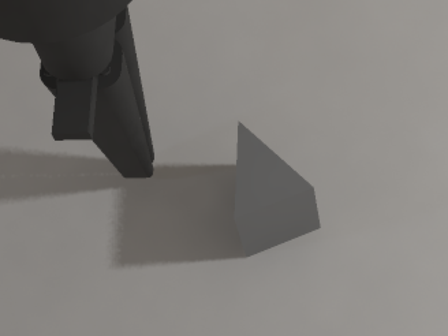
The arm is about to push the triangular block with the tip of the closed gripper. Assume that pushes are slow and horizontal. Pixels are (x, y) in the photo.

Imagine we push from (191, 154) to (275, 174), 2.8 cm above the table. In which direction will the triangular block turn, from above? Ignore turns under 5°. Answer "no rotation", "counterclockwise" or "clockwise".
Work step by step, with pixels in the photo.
In the photo, it goes mostly right.
The center of mass is at (267, 196). Projected to the push's height, it's at (265, 190).
The push's line passes above the center of mass.
Pushing right, above the center of mass, turns it clockwise.
Answer: clockwise
